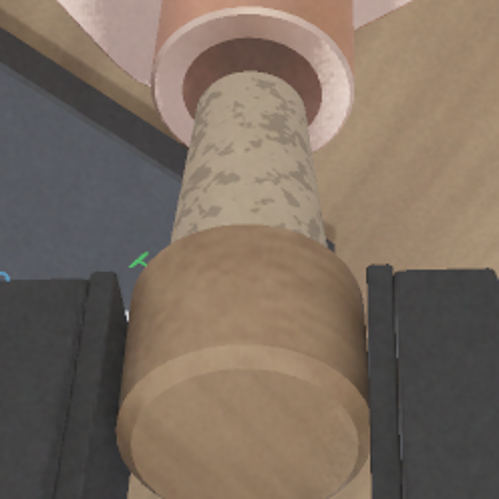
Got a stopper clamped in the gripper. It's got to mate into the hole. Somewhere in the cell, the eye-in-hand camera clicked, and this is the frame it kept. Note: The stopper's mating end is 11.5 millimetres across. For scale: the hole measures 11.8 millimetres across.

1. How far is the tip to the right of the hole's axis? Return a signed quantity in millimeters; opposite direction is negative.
0.0

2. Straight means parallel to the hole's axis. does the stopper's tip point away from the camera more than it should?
yes

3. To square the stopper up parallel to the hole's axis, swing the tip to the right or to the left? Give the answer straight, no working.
right

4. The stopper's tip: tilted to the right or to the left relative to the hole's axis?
left
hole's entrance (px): [252, 94]
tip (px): [251, 118]
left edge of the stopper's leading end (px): [195, 115]
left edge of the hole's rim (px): [182, 89]
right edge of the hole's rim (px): [321, 99]
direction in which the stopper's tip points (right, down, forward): [-0.03, -0.66, 0.75]
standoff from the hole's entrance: 3.1 mm
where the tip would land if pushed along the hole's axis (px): [252, 94]
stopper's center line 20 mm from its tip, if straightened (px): [239, 298]
